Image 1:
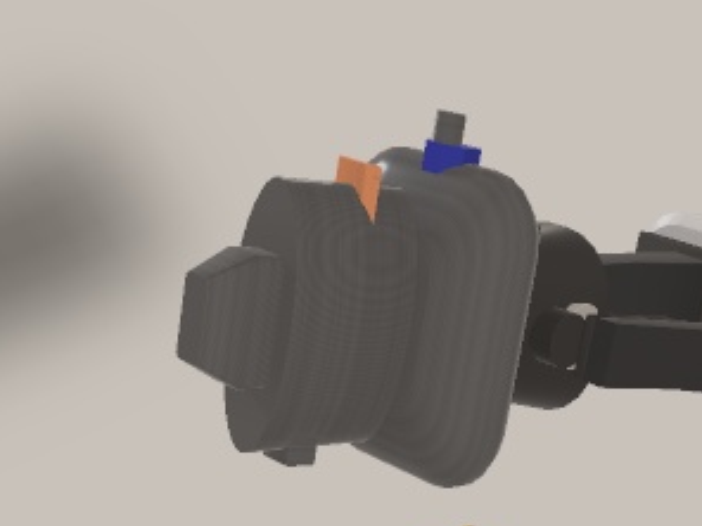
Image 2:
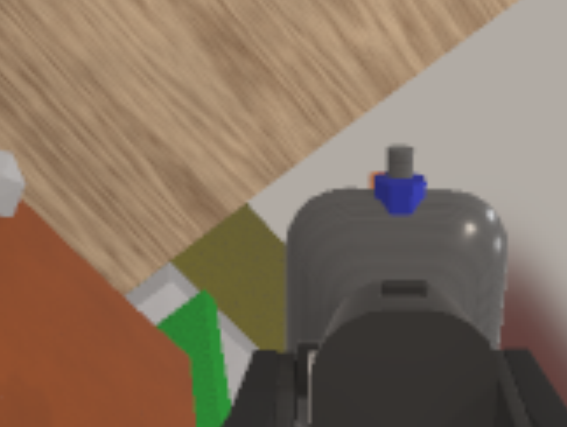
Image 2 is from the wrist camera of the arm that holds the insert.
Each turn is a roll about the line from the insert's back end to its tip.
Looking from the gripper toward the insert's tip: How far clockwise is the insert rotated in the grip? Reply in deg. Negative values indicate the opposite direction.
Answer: 0.7

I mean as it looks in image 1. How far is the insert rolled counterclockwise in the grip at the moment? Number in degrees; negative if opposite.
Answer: 0.7
